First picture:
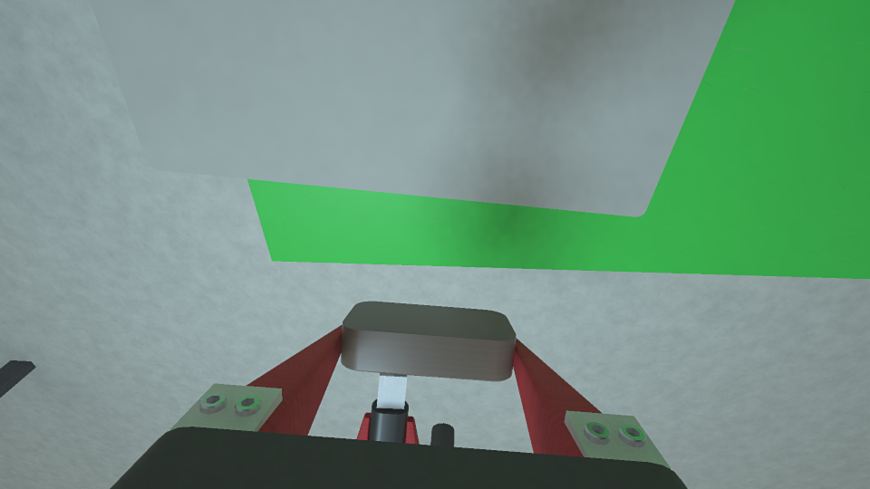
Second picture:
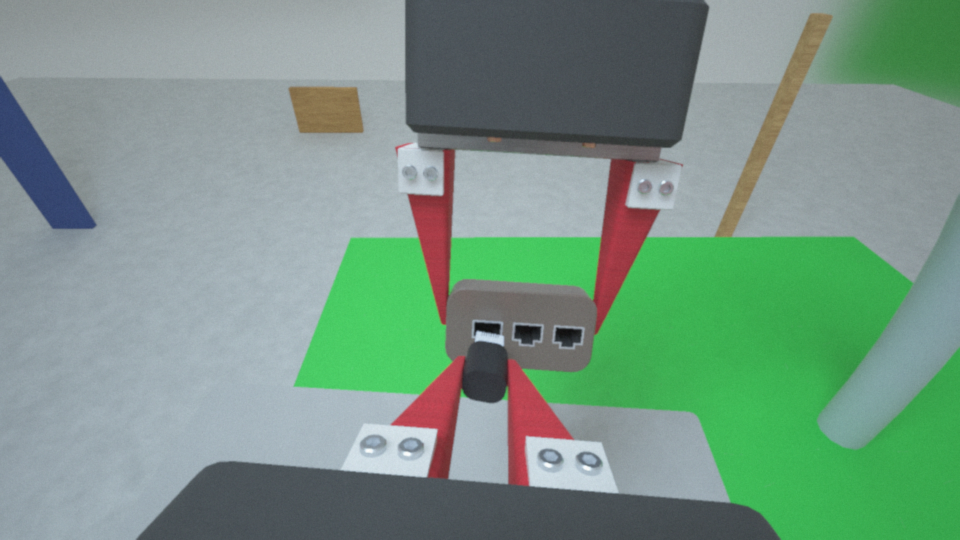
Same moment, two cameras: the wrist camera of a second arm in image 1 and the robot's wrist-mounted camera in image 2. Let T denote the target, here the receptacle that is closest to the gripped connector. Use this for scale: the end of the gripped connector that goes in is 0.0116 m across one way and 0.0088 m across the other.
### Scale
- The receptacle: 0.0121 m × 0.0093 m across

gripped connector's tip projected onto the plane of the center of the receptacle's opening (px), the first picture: [394, 351]
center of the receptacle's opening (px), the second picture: [487, 329]
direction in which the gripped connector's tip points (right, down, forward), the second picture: [0.06, -0.22, 0.97]
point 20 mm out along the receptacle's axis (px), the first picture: [389, 397]
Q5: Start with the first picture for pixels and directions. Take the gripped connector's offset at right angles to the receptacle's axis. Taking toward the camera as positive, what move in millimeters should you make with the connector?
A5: 1.2 mm
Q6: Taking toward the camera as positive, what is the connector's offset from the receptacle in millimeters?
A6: -1.2 mm
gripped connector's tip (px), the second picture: [488, 340]
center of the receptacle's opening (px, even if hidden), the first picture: [392, 353]
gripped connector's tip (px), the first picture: [393, 372]
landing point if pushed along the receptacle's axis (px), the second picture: [489, 332]
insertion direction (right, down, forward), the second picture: [0.03, -0.23, 0.97]
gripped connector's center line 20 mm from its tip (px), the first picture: [389, 415]
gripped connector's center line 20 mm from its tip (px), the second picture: [486, 360]
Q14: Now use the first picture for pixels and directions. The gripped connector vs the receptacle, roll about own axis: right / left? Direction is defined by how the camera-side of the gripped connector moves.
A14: right
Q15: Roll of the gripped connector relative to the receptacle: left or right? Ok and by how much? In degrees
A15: 6° right
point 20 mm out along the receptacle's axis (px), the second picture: [486, 347]
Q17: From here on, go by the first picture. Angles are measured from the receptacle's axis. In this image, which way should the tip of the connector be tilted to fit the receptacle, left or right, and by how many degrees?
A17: Left, 2 degrees
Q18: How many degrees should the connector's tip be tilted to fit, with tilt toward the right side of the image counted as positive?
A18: -2°
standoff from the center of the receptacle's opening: 9.1 mm
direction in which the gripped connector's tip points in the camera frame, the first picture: [0.10, -0.99, -0.14]
